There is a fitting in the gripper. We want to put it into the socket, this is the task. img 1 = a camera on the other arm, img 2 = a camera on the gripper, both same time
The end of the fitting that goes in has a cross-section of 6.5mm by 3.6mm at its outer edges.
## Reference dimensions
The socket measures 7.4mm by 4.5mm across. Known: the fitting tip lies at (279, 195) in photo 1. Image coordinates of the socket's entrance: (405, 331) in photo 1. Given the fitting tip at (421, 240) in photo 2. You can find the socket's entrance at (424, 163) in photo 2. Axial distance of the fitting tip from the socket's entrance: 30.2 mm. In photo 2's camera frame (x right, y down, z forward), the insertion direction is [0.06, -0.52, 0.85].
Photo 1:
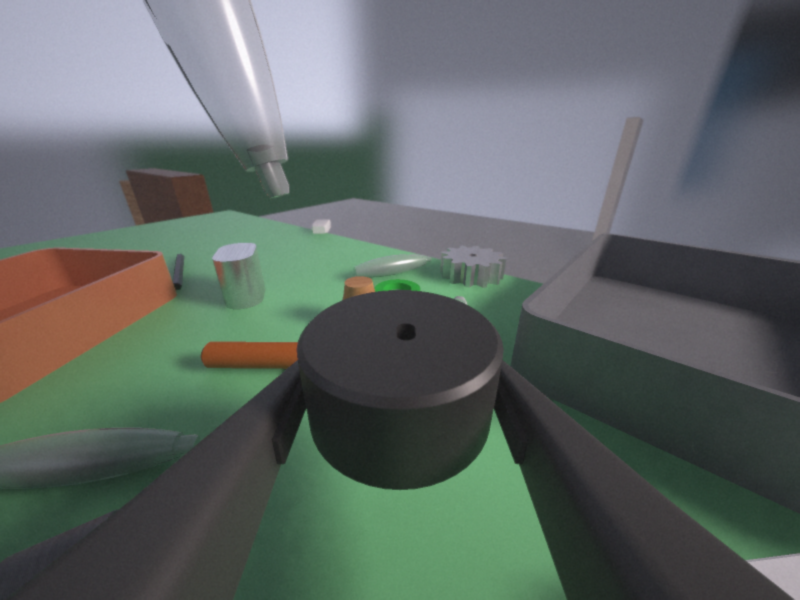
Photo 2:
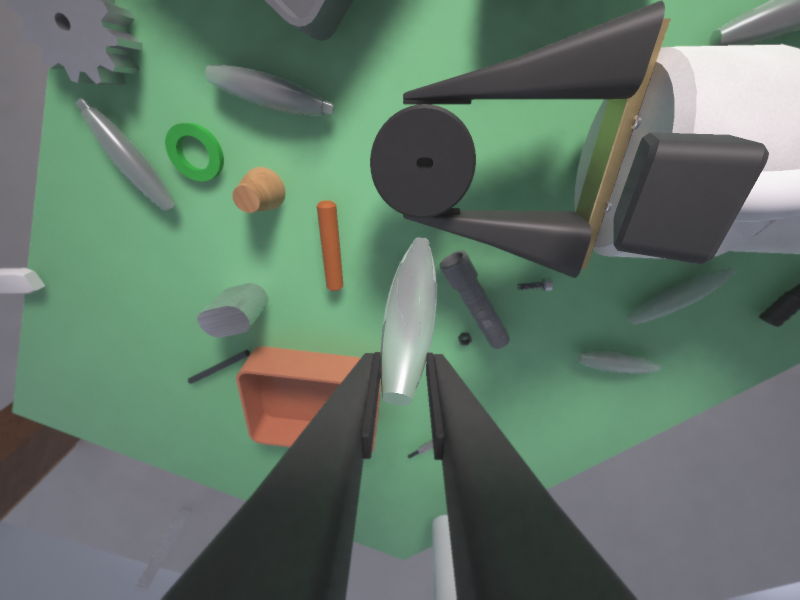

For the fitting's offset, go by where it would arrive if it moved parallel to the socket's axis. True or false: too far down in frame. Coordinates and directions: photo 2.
True
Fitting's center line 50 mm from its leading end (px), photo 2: (405, 344)
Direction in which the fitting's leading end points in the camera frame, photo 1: [0.28, 0.89, 0.35]
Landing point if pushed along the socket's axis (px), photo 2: (421, 217)
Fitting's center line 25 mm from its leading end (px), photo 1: (216, 41)
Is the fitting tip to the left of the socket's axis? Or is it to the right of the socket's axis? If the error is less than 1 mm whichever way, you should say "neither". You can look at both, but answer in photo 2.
neither
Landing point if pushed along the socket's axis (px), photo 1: (301, 330)
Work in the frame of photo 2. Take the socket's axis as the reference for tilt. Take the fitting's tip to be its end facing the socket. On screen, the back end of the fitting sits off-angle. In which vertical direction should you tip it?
Up
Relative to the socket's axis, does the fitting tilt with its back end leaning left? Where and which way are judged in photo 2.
Yes
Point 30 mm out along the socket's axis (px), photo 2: (425, 176)
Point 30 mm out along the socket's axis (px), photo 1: (407, 197)
